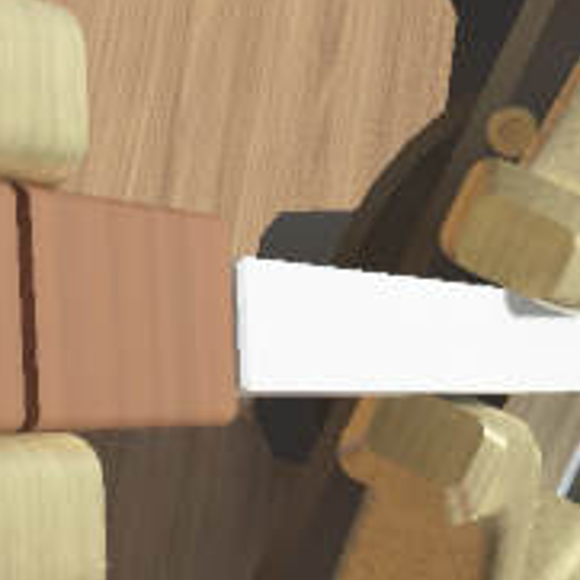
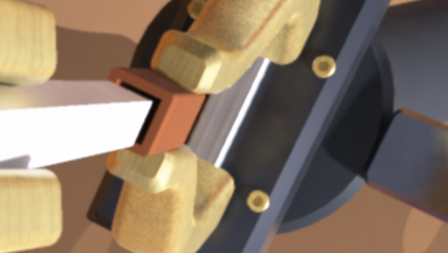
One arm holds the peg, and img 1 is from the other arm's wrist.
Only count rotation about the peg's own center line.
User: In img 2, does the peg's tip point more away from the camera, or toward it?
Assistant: Away

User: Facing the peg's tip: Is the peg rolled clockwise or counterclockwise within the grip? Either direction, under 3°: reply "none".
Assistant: Counterclockwise

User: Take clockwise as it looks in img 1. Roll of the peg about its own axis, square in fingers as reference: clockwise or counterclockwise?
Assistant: Counterclockwise

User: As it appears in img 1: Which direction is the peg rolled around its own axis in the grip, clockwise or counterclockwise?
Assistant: Counterclockwise

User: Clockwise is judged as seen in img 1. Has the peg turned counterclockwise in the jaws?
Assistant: Yes
